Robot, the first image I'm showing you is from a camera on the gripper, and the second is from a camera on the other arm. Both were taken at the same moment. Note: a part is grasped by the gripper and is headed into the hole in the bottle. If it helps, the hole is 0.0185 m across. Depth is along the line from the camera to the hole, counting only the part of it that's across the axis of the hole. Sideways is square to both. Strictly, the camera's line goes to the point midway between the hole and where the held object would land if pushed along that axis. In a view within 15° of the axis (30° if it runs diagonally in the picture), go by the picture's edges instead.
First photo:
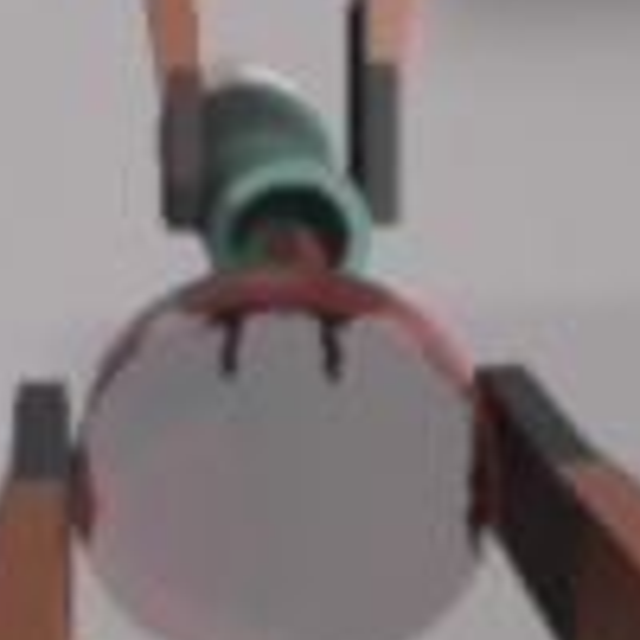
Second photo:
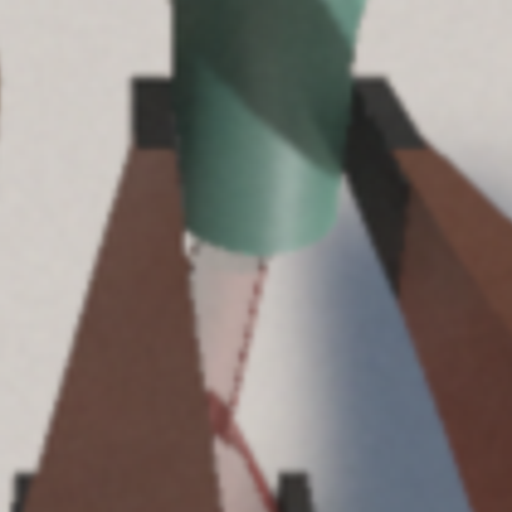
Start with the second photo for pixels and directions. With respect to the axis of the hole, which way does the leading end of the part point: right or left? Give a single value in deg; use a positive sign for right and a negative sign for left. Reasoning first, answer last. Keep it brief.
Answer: Leading end at (231, 247)
20 mm back along its center line: (208, 341)
If it were straight, that would be at (225, 346)
The difference has a component of 17.7 px left
At about 6.3 px/mm, that's 17.7 / 6.3 = 2.8 mm
Its back end leans asin(2.8 / 20) = 8° that way, so its leading end points right
=> 8

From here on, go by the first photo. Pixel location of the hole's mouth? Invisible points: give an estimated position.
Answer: (289, 241)

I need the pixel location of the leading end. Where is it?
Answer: (280, 259)

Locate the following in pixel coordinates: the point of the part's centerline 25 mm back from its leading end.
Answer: (280, 322)

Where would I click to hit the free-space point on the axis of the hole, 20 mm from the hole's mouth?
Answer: (310, 278)

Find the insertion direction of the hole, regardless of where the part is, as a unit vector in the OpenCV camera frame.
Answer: [0.00, -0.31, 0.95]

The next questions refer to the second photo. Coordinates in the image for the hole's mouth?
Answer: (251, 205)

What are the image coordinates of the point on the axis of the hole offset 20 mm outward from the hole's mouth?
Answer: (244, 309)

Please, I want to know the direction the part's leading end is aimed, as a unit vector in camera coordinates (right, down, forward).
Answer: [0.13, -0.84, -0.53]

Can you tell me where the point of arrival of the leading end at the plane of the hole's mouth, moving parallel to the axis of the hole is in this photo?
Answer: (234, 202)

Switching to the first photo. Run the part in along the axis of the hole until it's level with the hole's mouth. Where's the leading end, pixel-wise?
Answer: (273, 245)
